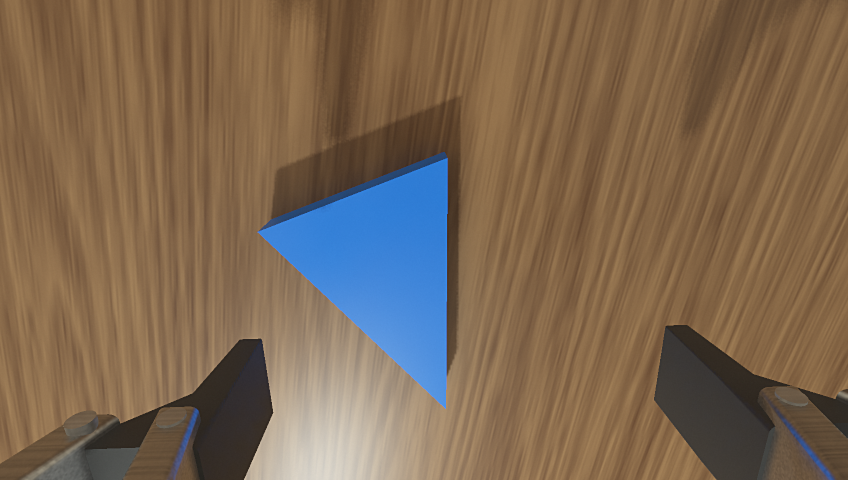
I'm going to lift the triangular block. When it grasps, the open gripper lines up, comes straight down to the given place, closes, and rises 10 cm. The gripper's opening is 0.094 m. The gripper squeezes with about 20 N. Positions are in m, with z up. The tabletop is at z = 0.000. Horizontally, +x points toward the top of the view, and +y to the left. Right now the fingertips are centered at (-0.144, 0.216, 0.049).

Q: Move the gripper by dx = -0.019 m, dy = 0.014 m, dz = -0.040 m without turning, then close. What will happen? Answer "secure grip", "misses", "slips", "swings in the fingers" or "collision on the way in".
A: secure grip

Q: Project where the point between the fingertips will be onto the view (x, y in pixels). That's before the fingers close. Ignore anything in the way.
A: (408, 350)

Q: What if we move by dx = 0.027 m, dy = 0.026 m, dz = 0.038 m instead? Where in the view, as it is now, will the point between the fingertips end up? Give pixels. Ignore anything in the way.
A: (315, 366)

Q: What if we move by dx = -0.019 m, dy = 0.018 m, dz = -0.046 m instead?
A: (398, 340)
